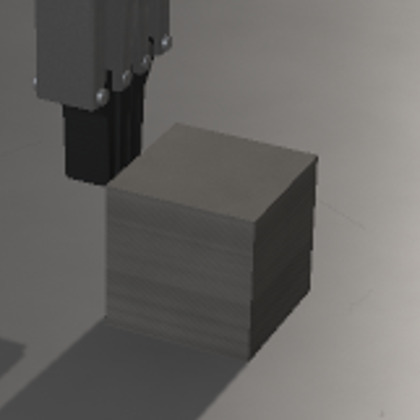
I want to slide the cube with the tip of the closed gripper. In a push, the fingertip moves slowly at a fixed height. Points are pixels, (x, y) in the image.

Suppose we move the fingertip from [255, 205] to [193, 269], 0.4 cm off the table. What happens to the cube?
It slides, and turns counterclockwise by about 15° (seen from above).
